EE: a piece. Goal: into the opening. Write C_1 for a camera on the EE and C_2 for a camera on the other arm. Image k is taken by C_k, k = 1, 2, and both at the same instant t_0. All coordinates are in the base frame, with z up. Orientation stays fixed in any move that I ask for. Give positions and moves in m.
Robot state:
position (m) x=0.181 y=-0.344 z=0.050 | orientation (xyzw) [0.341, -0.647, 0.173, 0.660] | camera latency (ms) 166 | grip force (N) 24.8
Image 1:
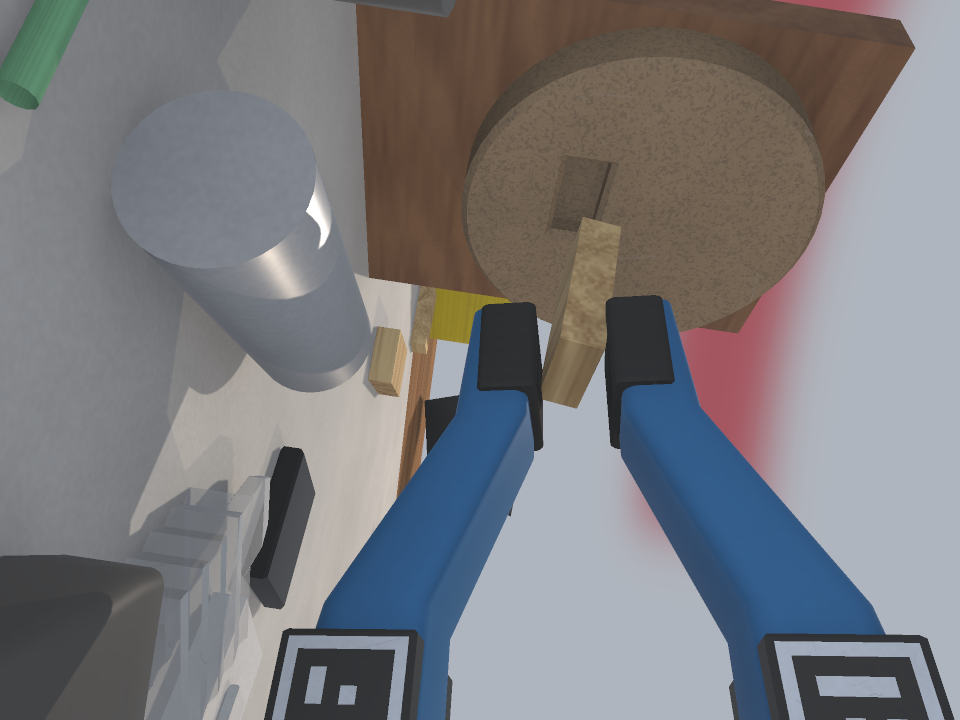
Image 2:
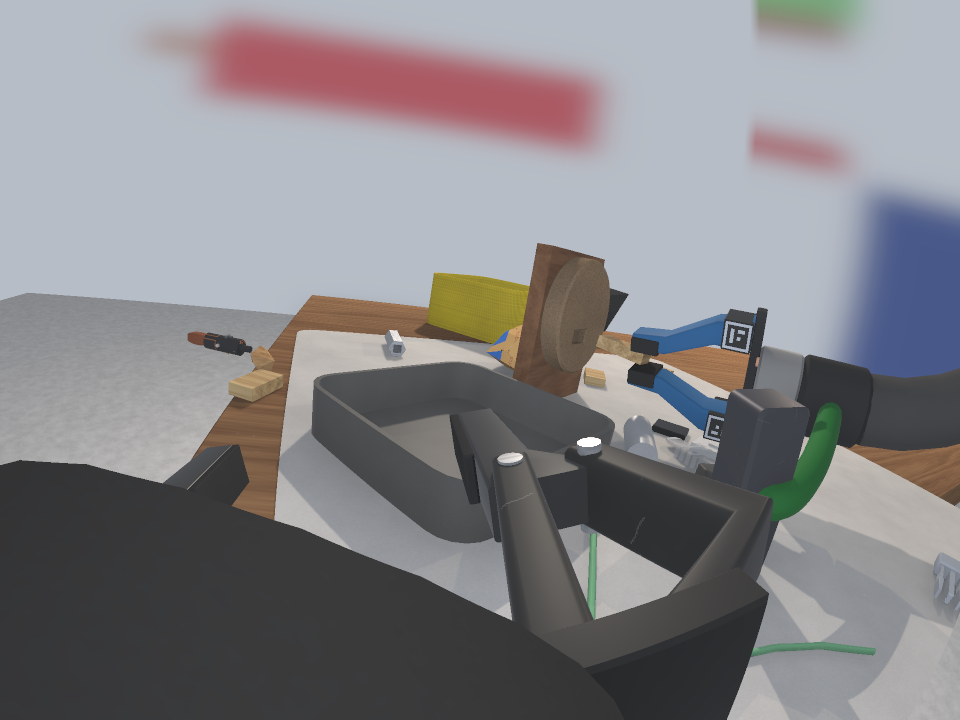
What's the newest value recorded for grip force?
24.8 N
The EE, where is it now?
x=0.181 y=-0.344 z=0.050
